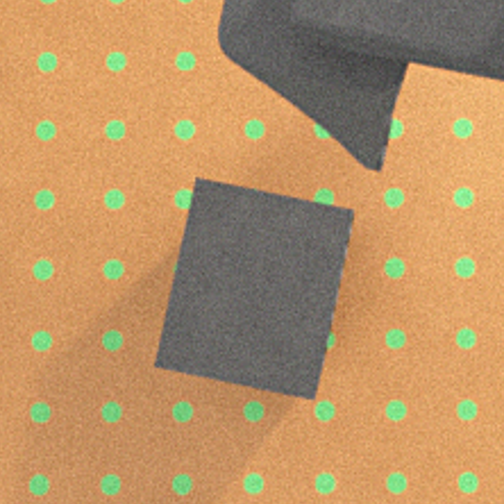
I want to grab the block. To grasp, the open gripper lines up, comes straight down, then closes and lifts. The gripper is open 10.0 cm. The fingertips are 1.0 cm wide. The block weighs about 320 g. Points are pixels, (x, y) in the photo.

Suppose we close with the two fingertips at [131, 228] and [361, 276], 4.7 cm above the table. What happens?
It's held firmly, and lifts cleanly.
